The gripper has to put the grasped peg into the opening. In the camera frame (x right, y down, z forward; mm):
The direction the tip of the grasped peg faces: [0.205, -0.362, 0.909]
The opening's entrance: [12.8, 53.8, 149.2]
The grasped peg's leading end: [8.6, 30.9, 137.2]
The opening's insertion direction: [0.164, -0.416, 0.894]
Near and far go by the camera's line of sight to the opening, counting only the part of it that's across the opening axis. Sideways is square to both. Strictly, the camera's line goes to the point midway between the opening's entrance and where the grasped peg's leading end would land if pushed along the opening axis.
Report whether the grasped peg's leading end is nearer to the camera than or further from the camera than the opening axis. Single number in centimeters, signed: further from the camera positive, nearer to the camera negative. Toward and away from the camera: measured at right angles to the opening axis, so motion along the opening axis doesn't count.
-2.55

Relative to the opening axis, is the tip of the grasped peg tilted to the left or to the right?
Right

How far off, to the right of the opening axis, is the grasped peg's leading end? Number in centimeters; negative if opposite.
-0.61

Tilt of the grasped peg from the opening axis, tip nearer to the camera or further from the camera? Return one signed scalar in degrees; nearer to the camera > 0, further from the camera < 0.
-3
